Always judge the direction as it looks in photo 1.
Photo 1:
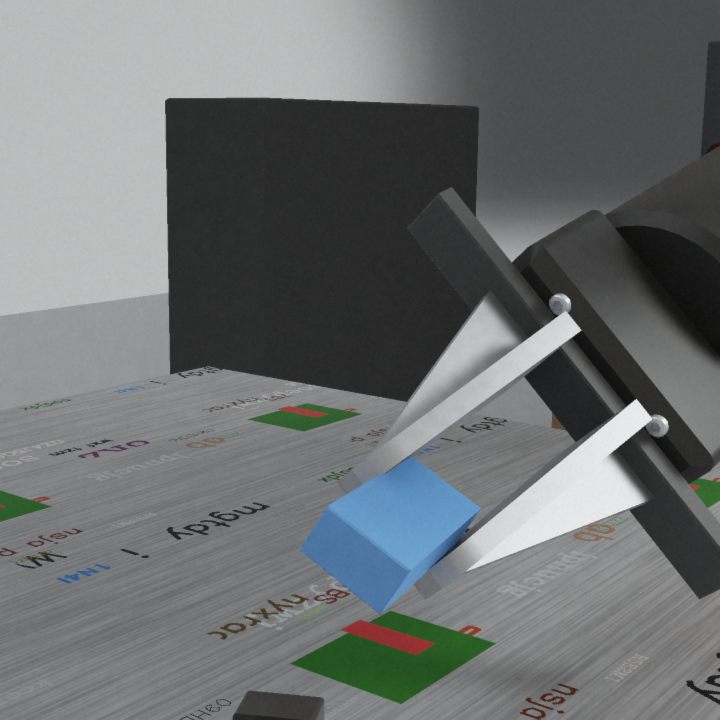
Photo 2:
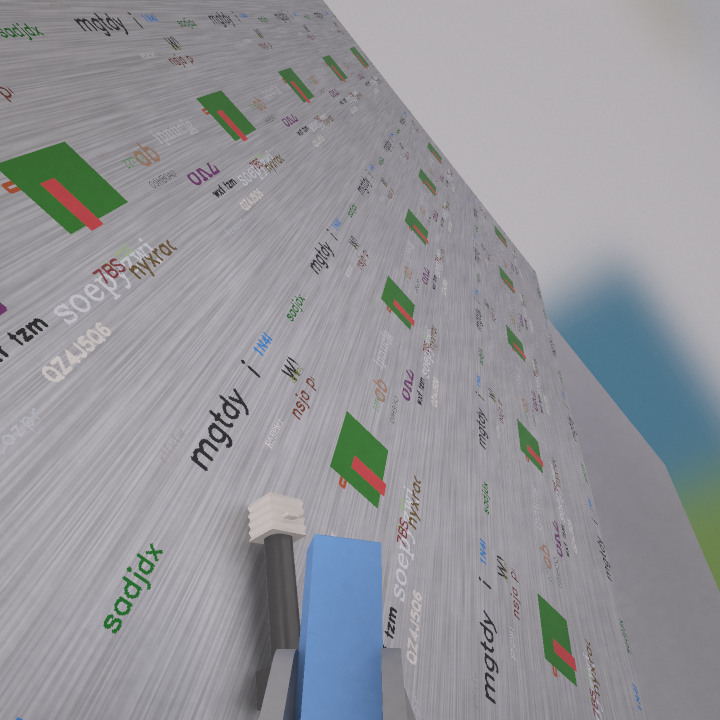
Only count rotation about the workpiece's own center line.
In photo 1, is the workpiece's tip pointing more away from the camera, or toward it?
Toward
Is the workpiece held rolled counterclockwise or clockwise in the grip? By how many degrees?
17° counterclockwise
